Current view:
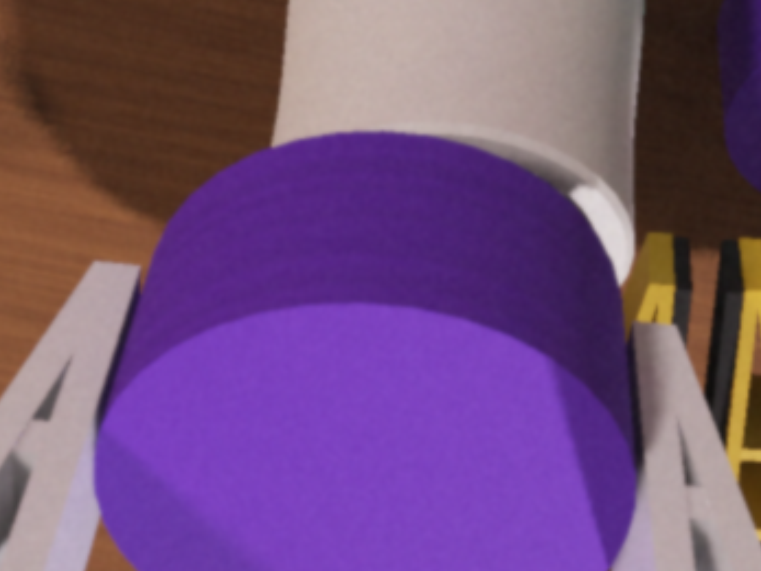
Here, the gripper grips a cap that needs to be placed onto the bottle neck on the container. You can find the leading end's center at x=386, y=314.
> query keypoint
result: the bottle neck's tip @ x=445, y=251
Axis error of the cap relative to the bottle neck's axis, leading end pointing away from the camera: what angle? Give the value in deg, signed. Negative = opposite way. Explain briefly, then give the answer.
Leading end at x=386, y=314
20 mm back along its center line: x=367, y=494
If it were straight, that would be at x=361, y=522
The difference has a component of 23.2 px nearer to the camera
At about 5.68 px/mm, that's 23.2 / 5.68 = 4.1 mm
Its rear end leans asin(4.1 / 20) = 12° that way, so its leading end points further from the camera
=> 12
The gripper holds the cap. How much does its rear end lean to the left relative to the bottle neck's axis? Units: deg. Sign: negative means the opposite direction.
-1
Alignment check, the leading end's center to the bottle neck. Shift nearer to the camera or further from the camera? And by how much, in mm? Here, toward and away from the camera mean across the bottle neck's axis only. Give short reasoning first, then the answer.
Leading end at x=386, y=314, bottle neck at x=445, y=251
Gap along the axis ≈ 10.9 mm
Pushed straight on, it lands at x=397, y=219
Its miss has a component of 26.7 px nearer to the camera
Scale that way ≈ 6.06 px/mm
Offset = 26.7 / 6.06 = 4.4 mm
=> Further, 4.4 mm
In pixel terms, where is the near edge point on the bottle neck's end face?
x=459, y=135
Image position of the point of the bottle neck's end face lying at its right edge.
x=624, y=268
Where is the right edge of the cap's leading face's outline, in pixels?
x=619, y=334
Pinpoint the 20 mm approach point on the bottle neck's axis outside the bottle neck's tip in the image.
x=428, y=434
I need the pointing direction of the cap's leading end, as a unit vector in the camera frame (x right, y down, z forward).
[0.00, -0.55, 0.83]
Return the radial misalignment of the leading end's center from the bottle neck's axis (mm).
6.6 mm
